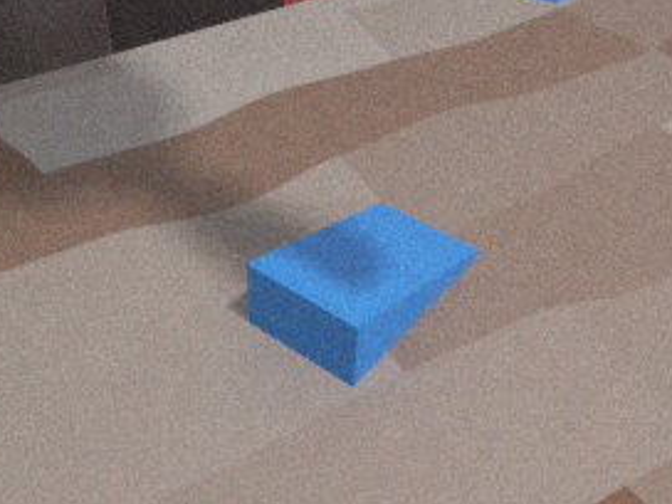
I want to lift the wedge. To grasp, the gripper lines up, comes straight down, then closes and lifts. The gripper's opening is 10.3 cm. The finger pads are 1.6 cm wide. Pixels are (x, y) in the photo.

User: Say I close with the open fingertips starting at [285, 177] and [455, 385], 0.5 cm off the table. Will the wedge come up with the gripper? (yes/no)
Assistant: yes
